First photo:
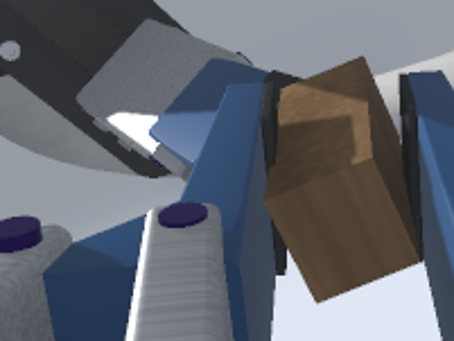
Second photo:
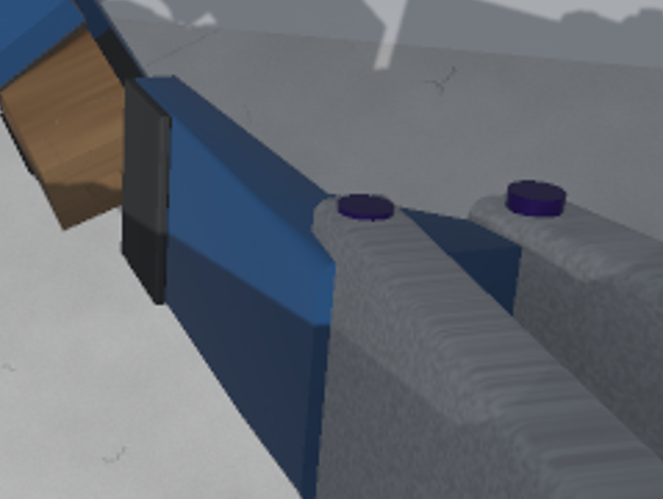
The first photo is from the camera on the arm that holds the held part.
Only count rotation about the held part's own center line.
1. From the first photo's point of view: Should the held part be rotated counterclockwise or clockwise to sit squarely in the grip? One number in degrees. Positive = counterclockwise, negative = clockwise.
-20
